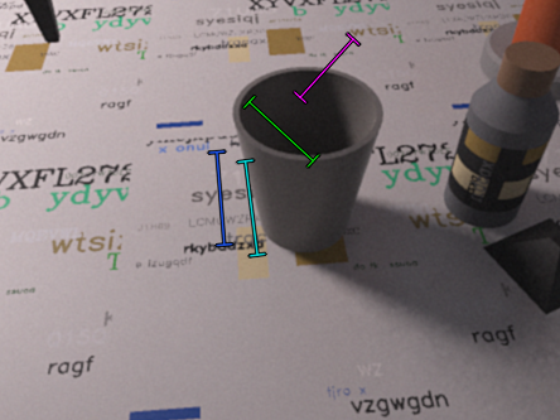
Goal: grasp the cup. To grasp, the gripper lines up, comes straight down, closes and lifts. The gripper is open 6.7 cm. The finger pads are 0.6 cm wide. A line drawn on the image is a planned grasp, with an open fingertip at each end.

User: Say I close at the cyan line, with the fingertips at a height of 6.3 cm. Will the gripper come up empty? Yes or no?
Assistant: Yes
